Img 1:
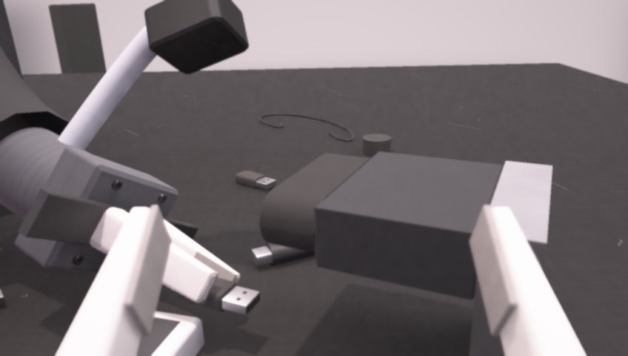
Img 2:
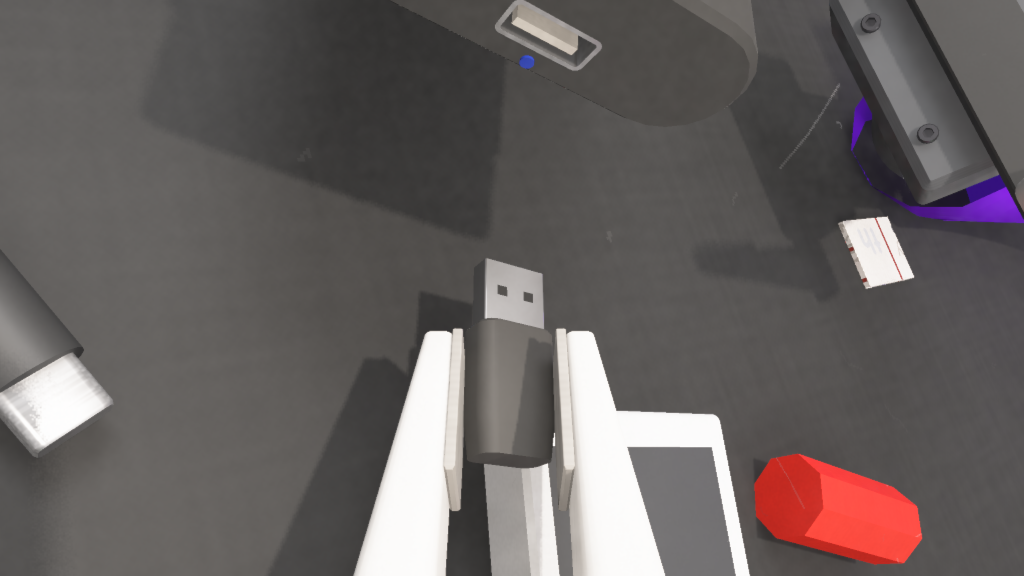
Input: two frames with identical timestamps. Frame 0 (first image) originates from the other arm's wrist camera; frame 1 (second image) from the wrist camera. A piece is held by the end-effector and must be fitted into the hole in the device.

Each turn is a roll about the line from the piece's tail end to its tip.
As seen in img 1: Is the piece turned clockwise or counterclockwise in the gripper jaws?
counterclockwise
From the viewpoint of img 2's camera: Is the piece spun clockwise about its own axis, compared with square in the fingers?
yes
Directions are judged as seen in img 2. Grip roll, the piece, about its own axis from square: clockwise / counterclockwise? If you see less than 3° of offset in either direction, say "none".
clockwise
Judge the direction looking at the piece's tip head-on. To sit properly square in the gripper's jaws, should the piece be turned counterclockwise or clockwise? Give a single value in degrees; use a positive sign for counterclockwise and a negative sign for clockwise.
-31
